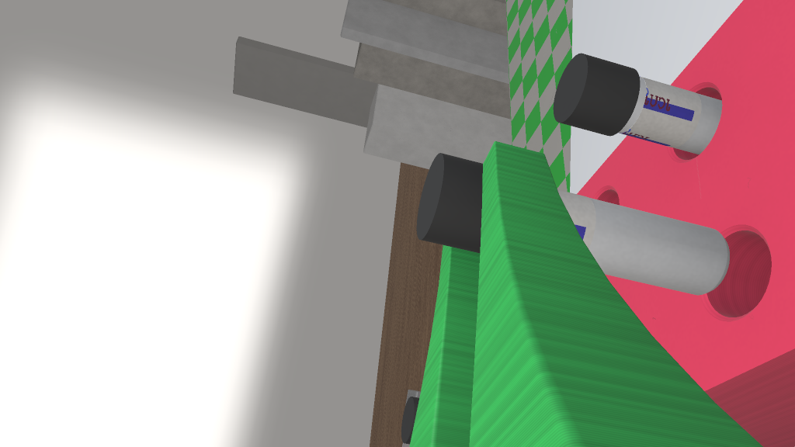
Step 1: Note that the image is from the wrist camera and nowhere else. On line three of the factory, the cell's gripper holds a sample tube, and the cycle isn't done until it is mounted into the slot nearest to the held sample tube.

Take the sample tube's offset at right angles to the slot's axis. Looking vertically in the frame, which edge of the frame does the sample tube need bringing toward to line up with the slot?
The bottom edge
